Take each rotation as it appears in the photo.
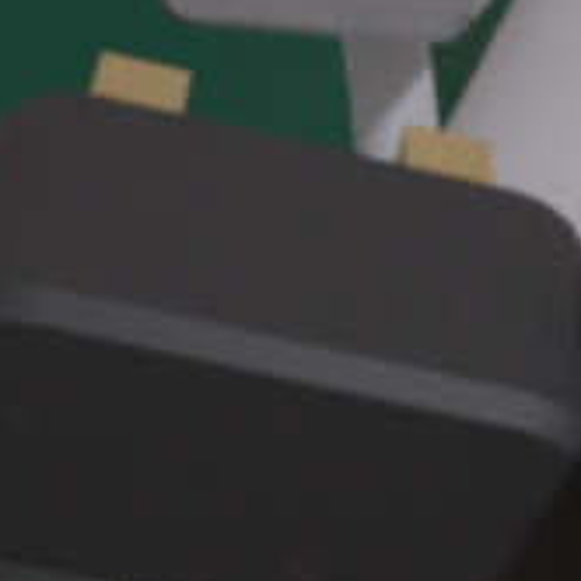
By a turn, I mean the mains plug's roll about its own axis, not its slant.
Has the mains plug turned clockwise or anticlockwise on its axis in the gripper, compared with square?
clockwise

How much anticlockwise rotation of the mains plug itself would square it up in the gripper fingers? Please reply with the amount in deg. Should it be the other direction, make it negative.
15
